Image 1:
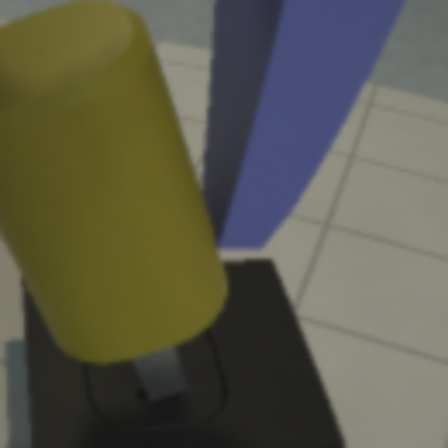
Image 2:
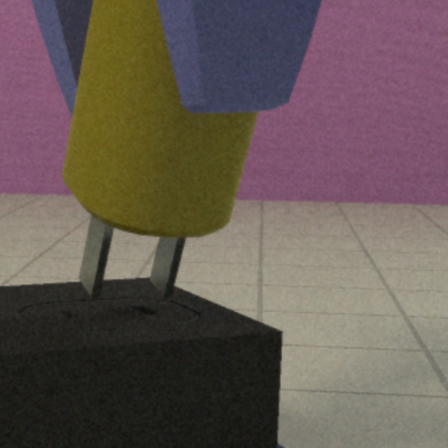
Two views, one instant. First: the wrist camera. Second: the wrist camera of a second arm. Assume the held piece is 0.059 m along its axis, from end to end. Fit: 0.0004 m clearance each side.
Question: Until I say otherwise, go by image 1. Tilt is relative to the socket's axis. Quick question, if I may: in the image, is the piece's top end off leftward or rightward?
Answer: It is off 17° leftward.
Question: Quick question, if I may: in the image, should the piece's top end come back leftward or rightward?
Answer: It should come back 17° rightward.
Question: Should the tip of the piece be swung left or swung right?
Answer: It should be swung left.
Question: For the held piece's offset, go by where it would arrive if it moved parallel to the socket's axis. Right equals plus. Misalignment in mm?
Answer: 2 mm
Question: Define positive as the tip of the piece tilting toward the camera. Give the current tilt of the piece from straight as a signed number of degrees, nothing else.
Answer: -8
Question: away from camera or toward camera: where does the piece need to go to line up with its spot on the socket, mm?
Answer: away from camera, 3 mm
